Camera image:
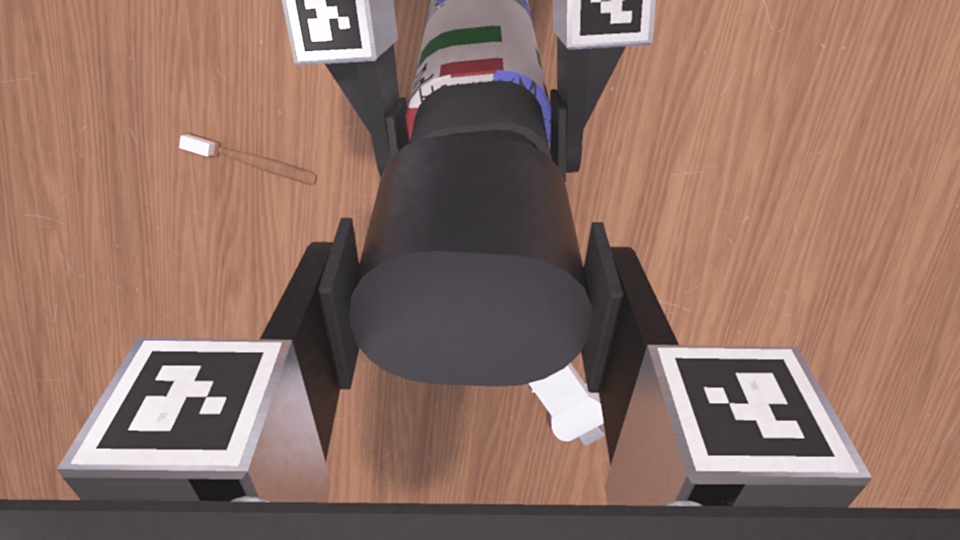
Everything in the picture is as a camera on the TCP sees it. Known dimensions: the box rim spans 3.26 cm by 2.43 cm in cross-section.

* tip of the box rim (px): (479, 175)
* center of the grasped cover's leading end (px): (472, 202)
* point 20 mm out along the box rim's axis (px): (479, 228)
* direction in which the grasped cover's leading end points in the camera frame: [0.00, -0.64, 0.77]
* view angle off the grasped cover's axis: 33 degrees
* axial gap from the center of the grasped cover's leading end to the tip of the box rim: 13.7 mm
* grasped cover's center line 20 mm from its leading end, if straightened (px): (471, 265)
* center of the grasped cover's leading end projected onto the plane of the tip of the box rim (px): (473, 167)
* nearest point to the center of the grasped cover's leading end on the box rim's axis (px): (479, 210)
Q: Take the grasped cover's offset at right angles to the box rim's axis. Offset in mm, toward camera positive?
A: 1.9 mm
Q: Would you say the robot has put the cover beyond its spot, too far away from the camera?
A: No
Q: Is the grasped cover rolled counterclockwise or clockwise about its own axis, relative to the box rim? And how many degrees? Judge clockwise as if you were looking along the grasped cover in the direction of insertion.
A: 10 degrees clockwise
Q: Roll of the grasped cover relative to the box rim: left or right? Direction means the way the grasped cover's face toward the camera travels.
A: right
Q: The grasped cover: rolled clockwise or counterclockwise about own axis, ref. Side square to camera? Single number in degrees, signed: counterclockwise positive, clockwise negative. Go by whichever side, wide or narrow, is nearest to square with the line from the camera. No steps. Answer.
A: -3
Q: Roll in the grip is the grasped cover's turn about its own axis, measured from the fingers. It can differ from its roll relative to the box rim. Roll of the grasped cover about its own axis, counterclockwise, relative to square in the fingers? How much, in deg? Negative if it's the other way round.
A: -3
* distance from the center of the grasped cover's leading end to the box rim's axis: 2.3 mm
